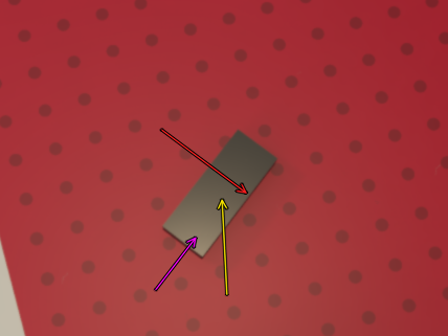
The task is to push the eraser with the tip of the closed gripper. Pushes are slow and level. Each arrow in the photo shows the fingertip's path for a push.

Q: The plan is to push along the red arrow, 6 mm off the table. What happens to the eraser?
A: It slides, and turns clockwise by about 40° (seen from above).
